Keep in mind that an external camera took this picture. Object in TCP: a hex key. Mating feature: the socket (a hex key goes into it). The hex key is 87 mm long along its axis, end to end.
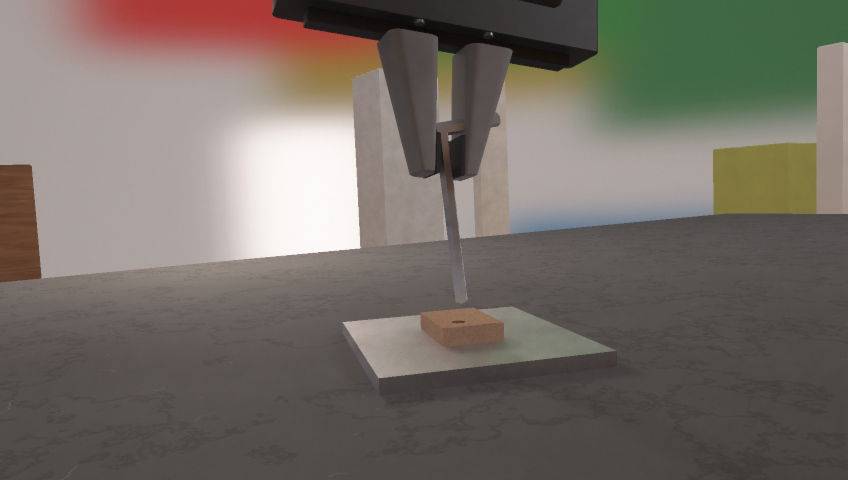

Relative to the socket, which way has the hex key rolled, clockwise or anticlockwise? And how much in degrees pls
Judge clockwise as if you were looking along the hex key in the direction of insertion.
Hard to tell from this view: somewhere between 22 degrees clockwise and 14 degrees anticlockwise. I'd look again from closer, or from another side.
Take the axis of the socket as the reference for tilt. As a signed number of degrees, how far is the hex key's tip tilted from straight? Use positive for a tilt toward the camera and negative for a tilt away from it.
-12°
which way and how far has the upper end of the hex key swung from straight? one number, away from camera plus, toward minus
-12°
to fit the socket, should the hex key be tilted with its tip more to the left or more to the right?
left
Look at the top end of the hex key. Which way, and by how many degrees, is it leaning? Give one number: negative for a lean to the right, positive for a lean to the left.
+4°
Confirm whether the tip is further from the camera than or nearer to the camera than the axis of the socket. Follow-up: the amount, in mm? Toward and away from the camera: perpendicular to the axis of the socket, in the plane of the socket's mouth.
Unclear from this view: probably between 5 mm nearer and 5 mm further. A closer look or another angle would help.
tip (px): (461, 301)
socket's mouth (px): (458, 321)
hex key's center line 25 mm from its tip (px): (455, 252)
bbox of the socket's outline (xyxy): [451, 320, 465, 323]
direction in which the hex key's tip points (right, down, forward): [0.13, 0.95, 0.28]
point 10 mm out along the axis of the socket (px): (457, 301)
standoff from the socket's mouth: 10 mm
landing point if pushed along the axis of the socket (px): (462, 321)
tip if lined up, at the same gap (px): (457, 301)
